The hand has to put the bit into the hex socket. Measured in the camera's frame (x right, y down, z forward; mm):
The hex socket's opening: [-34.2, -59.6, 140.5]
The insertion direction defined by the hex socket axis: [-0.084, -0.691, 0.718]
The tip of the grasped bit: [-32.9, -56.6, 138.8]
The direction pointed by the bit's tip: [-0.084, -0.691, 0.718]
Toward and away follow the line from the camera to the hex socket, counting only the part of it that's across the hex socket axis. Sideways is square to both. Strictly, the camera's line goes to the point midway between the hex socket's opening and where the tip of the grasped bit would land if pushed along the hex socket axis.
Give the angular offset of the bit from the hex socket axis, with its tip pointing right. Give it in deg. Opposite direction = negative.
0

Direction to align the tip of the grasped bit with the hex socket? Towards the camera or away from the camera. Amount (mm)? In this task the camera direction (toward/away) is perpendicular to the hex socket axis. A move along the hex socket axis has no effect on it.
Towards, 0.5 mm

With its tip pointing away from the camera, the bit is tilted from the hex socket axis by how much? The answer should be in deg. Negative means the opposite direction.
0

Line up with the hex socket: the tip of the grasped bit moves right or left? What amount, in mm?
Left, 1.4 mm
